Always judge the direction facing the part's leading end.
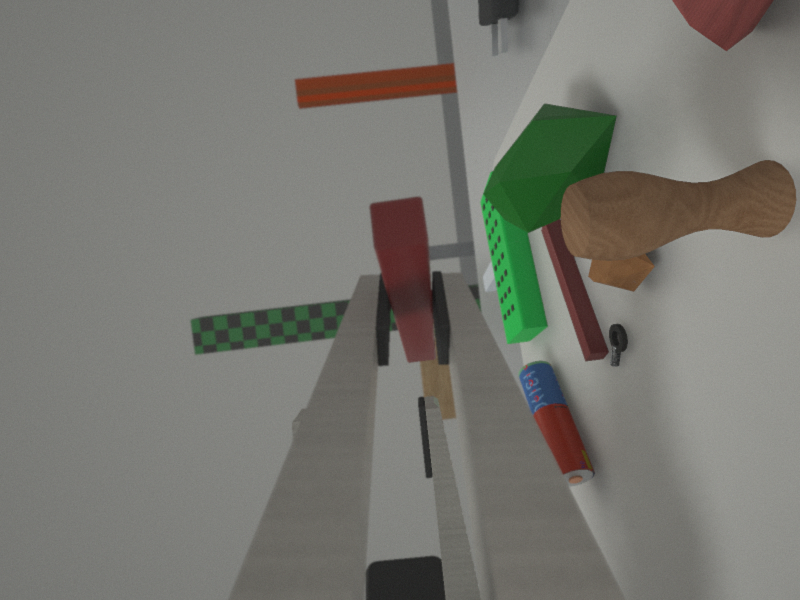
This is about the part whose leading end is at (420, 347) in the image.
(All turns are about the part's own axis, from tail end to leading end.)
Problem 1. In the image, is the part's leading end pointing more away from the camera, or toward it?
Away
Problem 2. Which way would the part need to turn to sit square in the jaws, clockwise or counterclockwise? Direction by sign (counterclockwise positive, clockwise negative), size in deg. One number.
5
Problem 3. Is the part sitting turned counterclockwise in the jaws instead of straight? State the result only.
No
